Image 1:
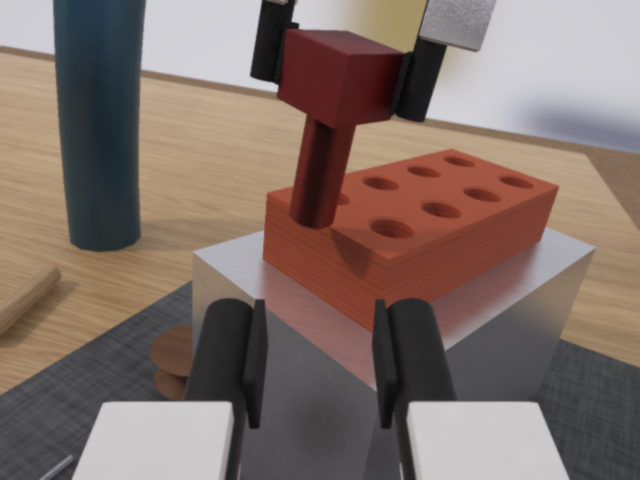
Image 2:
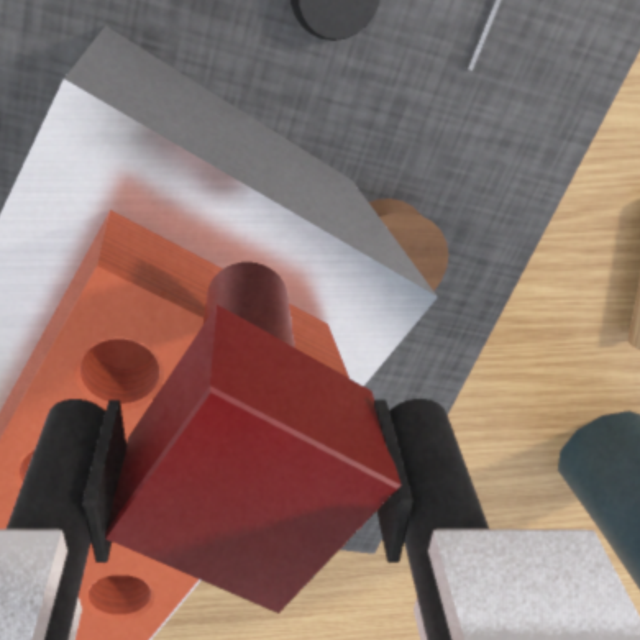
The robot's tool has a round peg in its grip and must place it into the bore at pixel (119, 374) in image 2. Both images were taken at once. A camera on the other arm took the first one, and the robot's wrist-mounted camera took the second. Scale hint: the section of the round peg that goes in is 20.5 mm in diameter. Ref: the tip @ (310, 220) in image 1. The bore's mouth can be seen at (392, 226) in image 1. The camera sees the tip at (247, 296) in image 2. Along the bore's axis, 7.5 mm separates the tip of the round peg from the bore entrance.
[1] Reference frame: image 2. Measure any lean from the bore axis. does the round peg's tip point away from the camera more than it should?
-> yes
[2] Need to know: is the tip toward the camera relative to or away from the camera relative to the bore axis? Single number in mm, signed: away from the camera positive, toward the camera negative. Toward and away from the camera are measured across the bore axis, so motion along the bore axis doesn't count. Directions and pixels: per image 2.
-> -28.4
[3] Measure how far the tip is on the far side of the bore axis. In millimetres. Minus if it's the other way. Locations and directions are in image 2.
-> -28.4
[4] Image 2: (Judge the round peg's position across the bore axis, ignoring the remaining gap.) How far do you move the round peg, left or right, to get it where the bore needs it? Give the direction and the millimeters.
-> 34.0 mm left
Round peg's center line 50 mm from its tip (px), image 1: (333, 112)
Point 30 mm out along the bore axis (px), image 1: (403, 168)
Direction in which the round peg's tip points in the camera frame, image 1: [-0.19, 0.83, 0.52]
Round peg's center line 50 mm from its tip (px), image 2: (247, 409)
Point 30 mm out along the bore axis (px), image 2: (111, 445)
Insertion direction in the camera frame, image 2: [-0.09, -0.51, 0.86]
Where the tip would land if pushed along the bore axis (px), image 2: (244, 283)
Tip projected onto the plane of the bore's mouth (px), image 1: (308, 235)
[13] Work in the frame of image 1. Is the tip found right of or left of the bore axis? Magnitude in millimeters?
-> Left, 38.1 mm
